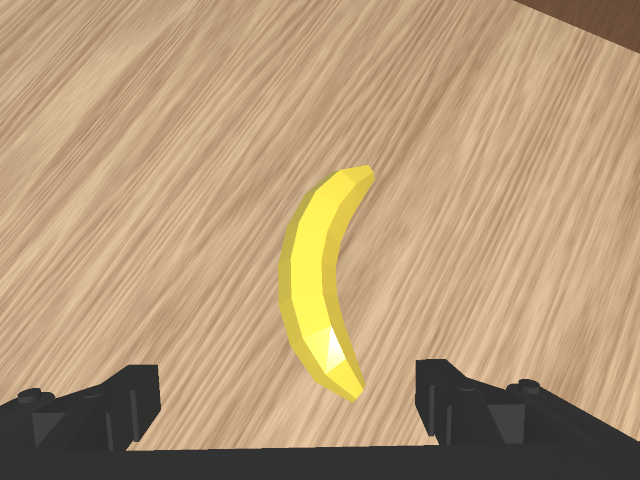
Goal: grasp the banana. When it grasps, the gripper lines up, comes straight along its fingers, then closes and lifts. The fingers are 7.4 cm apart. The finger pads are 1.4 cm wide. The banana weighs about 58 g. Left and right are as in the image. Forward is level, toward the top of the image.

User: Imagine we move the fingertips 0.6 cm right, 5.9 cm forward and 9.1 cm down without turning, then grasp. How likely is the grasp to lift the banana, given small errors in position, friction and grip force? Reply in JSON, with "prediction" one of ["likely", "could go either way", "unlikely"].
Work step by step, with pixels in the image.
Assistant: Open fingertips: (245, 265) and (383, 263)
Their height above the table: 0.7 cm
Way in: clear.
The fingers overlap it by 2.4 cm from their tips.
Width at the pads: 3.1 cm
Once gripped, the pads press on it about 5° from head-on.
Weight: about 58 g
Center of mass: (320, 267)
The pads can hold that.
Answer: {"prediction": "likely"}
